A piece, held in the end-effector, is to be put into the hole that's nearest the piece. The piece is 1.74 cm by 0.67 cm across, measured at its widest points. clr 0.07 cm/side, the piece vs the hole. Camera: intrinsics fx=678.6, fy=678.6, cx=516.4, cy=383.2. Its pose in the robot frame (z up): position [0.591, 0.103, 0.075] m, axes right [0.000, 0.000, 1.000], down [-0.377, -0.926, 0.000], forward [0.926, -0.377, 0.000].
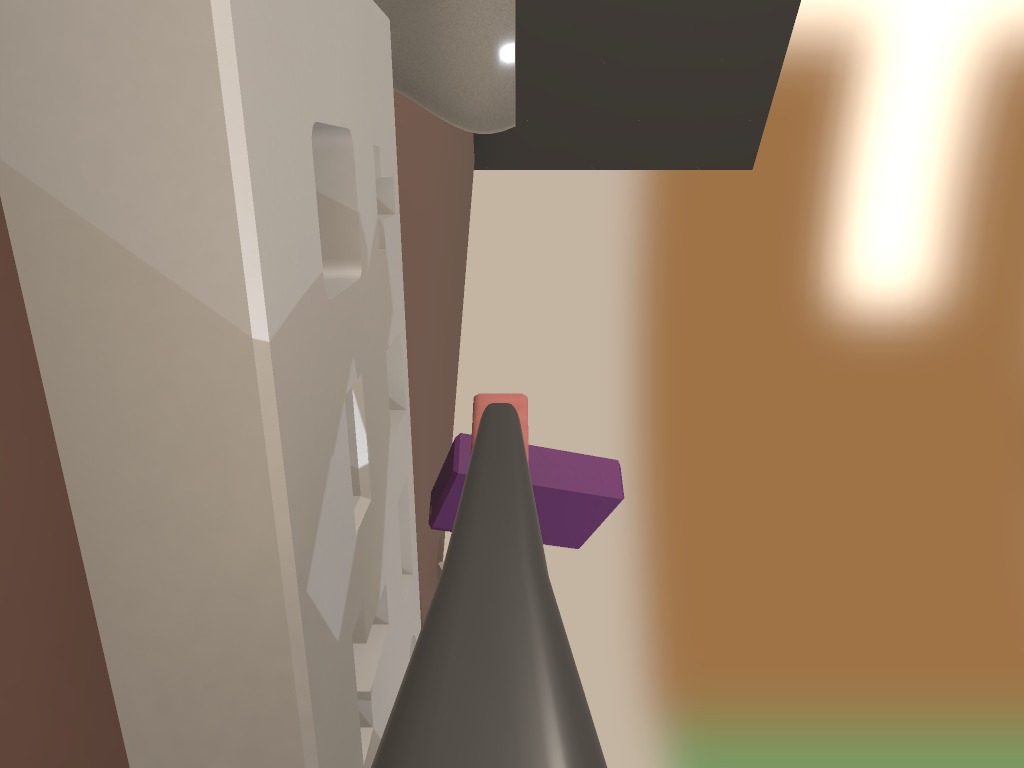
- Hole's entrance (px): (359, 452)
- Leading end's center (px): (441, 482)
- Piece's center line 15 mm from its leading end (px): (536, 497)
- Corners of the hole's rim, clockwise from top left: (360, 383), (368, 496), (357, 521), (347, 402)
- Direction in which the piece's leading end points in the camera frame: [-0.95, -0.19, -0.24]
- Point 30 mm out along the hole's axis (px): (559, 452)
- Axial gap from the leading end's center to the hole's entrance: 1.2 cm
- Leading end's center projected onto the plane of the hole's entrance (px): (358, 482)
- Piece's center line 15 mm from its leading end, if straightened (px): (541, 482)
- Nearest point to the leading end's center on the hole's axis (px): (441, 452)
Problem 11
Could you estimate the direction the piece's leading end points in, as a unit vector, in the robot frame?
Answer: [-0.15, 0.26, -0.95]
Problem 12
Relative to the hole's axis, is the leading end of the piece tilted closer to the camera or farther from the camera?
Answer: Closer
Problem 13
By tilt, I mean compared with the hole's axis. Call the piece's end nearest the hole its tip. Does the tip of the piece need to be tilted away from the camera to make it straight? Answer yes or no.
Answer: yes
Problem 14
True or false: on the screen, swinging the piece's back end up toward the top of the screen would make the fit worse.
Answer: False
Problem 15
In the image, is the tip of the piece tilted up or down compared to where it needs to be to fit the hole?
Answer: up
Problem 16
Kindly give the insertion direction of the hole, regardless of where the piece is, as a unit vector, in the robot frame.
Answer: [0.00, 0.00, -1.00]
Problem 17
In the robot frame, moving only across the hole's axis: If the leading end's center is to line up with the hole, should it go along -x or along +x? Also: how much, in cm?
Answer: 0.2 cm +x
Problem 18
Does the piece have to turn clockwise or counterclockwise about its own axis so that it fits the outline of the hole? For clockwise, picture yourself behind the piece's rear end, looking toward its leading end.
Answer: Clockwise
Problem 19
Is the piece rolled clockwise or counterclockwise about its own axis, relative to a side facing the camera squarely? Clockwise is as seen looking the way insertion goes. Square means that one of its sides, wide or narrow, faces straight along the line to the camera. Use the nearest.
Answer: Clockwise
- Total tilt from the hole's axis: 18°
